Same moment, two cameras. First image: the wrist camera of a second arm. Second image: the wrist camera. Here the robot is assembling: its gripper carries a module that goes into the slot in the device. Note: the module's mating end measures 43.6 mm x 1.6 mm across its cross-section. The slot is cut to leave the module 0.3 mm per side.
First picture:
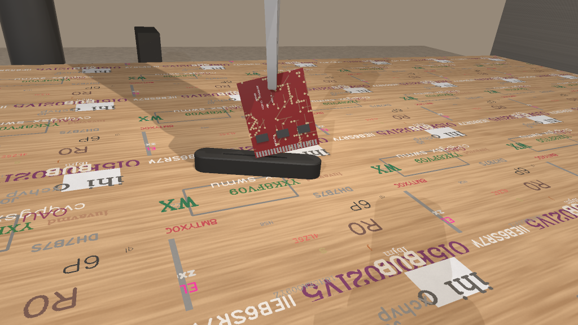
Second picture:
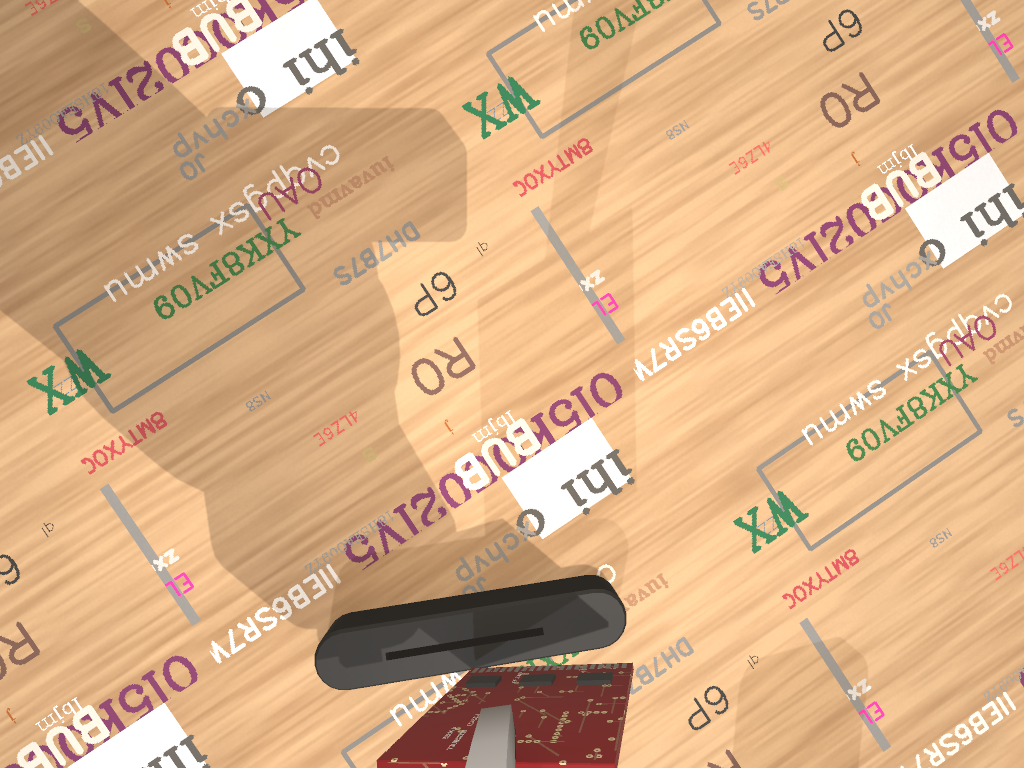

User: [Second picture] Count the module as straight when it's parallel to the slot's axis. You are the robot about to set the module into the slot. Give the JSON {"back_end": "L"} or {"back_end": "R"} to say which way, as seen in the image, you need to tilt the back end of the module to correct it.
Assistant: {"back_end": "R"}
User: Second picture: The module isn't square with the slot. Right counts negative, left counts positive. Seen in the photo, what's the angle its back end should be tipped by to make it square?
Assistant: -18°
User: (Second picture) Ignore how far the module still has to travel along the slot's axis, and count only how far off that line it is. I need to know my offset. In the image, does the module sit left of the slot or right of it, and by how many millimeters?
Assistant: Right of it, 22.6 mm
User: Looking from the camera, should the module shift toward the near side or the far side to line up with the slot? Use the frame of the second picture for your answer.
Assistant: Near side
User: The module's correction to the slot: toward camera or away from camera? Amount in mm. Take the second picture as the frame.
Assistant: Toward camera, 4.4 mm.
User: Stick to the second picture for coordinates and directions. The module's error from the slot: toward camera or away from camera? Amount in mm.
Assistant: Away from camera, 4.4 mm.
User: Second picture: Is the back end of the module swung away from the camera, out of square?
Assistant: No
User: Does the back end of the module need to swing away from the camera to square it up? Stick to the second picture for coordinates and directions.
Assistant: Yes
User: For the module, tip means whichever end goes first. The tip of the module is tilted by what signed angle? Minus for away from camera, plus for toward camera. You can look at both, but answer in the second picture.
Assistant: -12°
